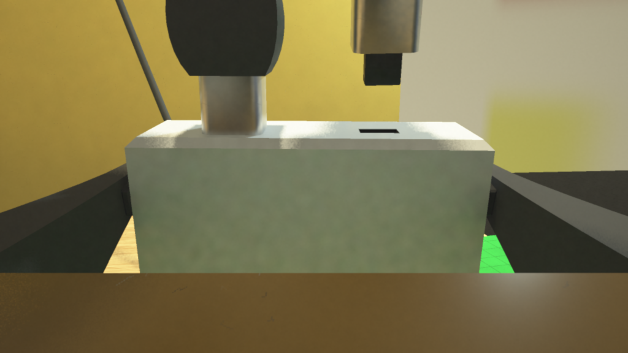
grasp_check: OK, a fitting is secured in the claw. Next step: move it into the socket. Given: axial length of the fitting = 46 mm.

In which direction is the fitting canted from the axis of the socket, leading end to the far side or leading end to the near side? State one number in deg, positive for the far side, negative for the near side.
10

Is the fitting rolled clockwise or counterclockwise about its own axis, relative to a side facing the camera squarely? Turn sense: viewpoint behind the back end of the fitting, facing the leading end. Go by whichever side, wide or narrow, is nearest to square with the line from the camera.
Counterclockwise

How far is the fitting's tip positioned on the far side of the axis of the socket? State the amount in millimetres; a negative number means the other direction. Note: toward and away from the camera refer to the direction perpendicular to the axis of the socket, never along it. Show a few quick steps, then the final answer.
Leading end at [381, 83], socket at [378, 130]
Gap along the axis ≈ 11.5 mm
Pushed straight in, it lands at [378, 130]
Its miss has a component of 0.0 px to the far side
Scale that way ≈ 0.8 px/mm
Offset = 0.0 / 0.8 = 0.0 mm
Answer: 0.0

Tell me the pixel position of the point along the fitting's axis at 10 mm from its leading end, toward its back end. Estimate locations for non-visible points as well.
[383, 40]

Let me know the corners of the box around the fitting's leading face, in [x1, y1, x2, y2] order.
[363, 81, 399, 85]

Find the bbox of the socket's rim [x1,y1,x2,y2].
[358, 128, 399, 133]

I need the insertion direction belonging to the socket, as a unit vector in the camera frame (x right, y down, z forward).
[0.00, 0.96, 0.30]

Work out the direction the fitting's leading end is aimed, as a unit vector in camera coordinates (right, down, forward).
[0.02, 0.89, 0.45]

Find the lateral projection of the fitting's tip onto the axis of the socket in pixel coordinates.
[381, 83]

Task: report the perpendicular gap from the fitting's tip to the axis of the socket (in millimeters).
0.1
